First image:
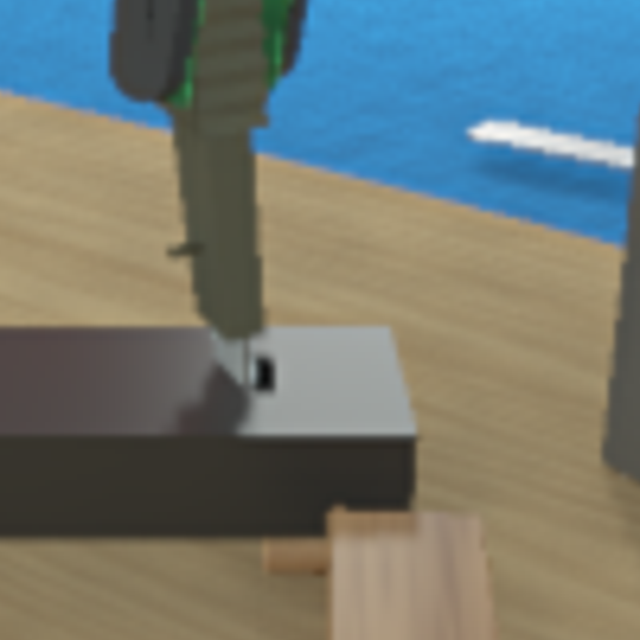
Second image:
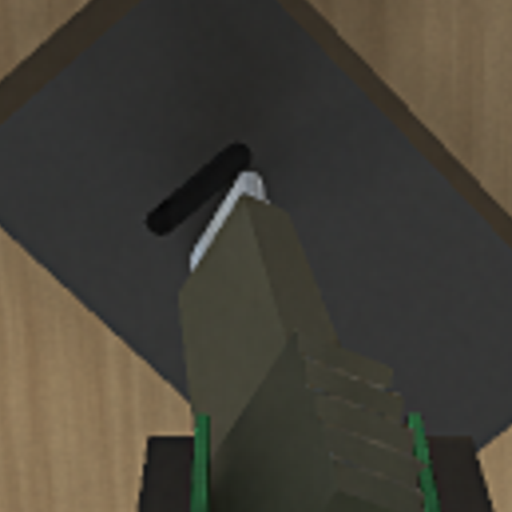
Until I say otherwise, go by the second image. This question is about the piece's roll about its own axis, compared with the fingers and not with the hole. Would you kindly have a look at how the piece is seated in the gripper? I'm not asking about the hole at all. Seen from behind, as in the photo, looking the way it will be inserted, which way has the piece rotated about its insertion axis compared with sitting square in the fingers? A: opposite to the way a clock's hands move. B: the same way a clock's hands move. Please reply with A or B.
B
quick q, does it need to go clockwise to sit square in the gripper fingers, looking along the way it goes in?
no
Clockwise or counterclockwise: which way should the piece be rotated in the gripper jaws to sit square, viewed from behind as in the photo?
Counterclockwise
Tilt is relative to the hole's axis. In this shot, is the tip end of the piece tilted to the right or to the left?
It's tilted to the left.
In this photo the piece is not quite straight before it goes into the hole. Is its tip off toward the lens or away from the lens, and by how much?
Toward the lens, 5°
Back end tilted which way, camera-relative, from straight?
Away from the camera.
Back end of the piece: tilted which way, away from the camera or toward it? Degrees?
Away from the camera, 5°
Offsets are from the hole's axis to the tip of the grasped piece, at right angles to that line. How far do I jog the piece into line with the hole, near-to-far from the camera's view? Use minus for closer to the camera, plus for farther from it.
-3.5 mm
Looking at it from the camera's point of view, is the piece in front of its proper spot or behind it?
behind
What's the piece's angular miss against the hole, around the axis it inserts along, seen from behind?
19 degrees counterclockwise
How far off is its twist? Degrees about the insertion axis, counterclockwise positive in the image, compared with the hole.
+19
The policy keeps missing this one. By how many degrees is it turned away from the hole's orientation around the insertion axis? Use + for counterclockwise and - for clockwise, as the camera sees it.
19°
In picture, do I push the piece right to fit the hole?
No
